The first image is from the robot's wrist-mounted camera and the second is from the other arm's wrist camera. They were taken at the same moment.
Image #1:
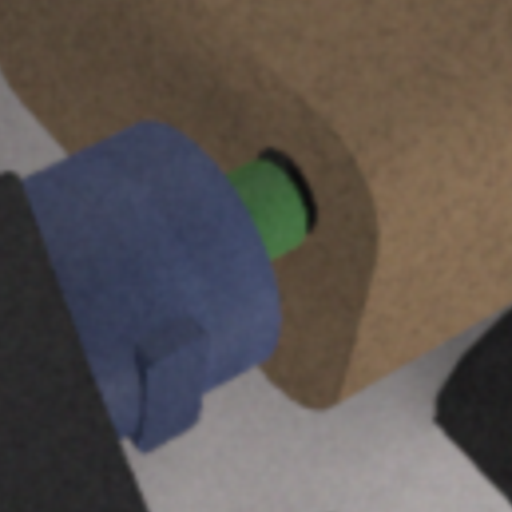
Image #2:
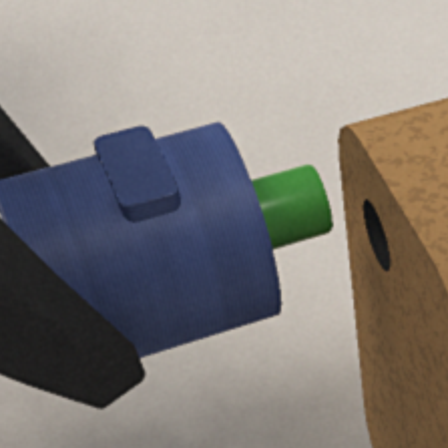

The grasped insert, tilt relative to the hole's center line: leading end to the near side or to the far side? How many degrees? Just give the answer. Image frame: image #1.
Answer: 0 degrees
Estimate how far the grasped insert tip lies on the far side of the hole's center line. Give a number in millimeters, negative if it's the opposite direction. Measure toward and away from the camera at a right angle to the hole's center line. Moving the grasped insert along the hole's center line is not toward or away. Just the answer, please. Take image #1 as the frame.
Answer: -5
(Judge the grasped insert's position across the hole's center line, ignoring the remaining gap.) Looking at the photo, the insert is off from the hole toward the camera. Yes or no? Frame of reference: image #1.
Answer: Yes
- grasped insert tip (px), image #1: (276, 202)
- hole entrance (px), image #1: (286, 191)
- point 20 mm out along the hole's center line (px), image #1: (77, 301)
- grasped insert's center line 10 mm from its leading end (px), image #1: (169, 257)
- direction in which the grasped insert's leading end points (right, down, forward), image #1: [0.85, -0.40, 0.35]
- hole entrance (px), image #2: (376, 235)
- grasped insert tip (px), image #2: (320, 197)
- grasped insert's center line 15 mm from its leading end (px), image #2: (173, 240)
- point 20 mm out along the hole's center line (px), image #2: (181, 293)
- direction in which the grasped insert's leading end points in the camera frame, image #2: [0.89, -0.29, 0.35]
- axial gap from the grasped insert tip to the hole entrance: 4 mm
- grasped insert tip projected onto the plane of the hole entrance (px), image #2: (359, 187)
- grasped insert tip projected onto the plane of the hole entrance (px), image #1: (318, 180)
